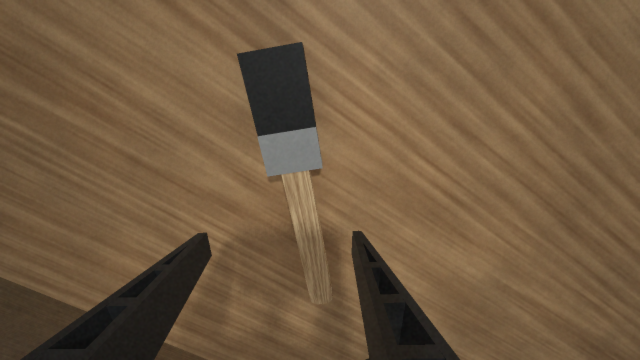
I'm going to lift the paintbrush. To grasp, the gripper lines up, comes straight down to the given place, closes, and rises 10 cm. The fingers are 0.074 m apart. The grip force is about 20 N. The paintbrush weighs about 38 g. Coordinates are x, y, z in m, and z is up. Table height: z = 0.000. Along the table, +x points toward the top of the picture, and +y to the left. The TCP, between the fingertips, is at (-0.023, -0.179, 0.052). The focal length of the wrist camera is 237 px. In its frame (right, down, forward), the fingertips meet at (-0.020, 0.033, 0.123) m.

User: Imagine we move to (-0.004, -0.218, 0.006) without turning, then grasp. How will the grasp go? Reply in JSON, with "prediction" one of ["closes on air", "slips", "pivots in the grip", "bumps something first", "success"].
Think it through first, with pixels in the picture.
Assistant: Open fingertips: (292, 177) and (402, 175)
Their height above the table: 0.006 m
Way in: a finger hits the paintbrush at (284, 170).
Answer: {"prediction": "bumps something first"}
